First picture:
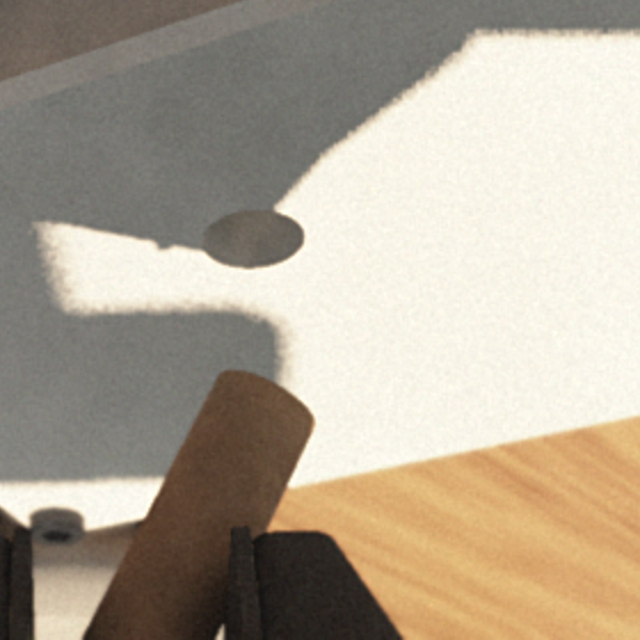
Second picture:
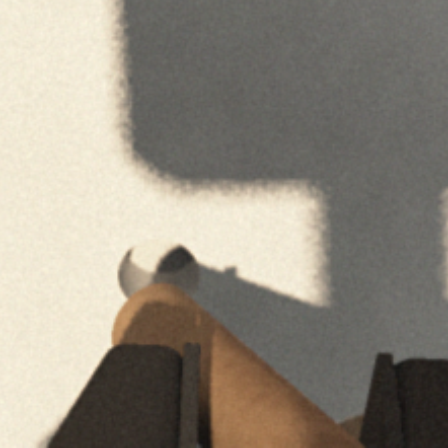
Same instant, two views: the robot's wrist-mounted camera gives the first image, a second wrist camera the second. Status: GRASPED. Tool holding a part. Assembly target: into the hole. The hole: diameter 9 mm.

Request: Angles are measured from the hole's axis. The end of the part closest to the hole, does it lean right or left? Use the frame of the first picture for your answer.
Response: It leans right.
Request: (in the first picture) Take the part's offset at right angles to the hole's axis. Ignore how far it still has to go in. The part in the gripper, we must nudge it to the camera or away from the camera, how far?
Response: To the camera, 2.7 mm.
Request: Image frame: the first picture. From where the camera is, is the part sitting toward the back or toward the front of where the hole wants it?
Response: back
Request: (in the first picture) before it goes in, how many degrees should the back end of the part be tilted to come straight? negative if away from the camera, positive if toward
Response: +2.4°
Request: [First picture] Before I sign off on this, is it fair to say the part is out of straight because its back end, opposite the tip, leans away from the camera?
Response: Yes
